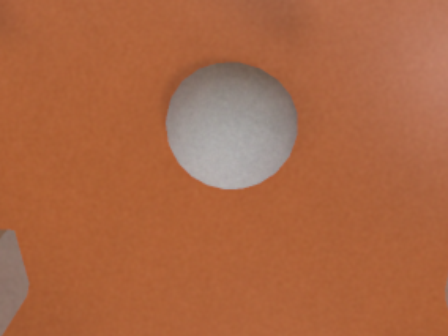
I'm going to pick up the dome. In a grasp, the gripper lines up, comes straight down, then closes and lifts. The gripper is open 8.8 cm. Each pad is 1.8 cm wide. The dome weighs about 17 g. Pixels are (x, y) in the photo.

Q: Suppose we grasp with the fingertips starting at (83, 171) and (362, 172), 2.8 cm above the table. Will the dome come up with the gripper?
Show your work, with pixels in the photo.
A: Way in: clear.
Between the pads: nothing. They close 0.4 cm short of it.
Answer: No.
